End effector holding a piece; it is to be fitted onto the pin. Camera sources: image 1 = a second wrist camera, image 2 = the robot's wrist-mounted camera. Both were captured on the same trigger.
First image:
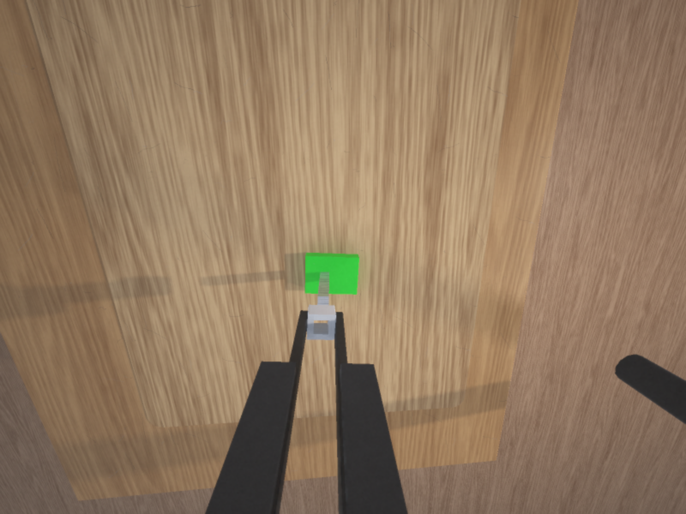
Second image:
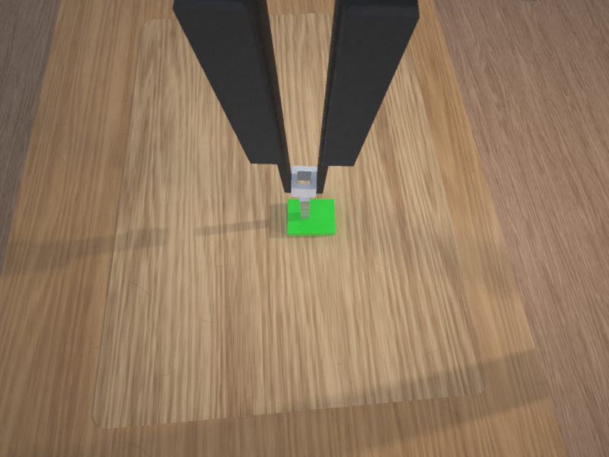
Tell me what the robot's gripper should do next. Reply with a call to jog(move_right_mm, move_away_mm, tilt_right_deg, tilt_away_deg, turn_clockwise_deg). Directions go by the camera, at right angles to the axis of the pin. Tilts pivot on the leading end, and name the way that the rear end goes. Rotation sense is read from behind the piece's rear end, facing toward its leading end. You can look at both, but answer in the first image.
jog(0.9, -0.3, -3, 2, -2)
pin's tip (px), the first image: [323, 301]
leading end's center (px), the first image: [321, 316]
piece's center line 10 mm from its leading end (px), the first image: [321, 323]
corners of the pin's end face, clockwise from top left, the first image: [317, 296], [329, 296], [328, 306], [317, 306]
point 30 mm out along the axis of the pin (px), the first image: [321, 322]
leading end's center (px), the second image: [303, 186]
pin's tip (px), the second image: [304, 197]
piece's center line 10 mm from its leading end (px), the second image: [303, 180]
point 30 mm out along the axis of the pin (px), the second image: [304, 181]
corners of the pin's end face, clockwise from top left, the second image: [299, 192], [309, 192], [309, 201], [299, 201]
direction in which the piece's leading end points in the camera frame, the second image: [-0.06, 0.27, 0.96]
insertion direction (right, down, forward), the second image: [-0.01, 0.23, 0.97]
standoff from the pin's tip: 22.5 mm
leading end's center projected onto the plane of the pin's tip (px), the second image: [303, 197]
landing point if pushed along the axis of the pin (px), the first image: [322, 301]
